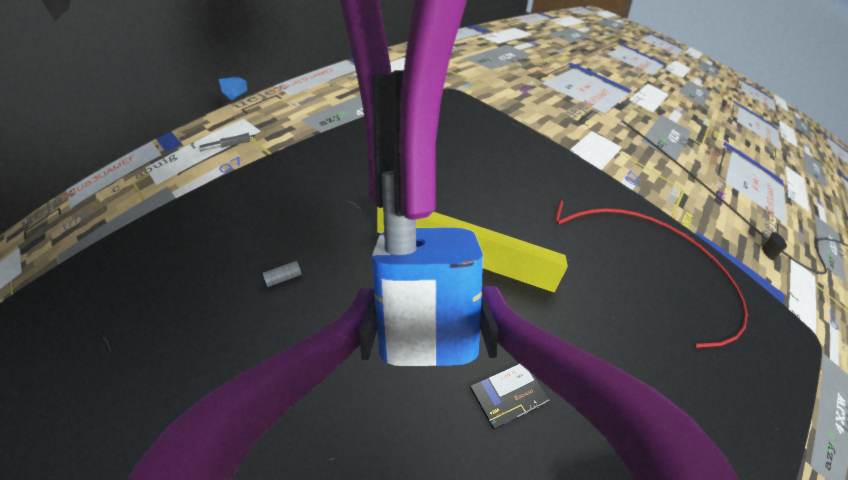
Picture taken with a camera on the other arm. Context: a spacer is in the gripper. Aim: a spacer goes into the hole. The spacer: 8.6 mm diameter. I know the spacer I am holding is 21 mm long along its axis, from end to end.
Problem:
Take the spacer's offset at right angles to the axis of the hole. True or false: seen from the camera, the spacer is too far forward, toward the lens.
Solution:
True
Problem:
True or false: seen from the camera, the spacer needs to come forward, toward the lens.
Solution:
False
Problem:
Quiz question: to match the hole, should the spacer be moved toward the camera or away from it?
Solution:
Away from it
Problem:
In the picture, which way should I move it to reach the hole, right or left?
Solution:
right
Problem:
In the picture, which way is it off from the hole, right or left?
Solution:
left
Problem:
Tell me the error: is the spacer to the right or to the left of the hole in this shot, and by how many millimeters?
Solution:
To the left, 2.2 millimeters
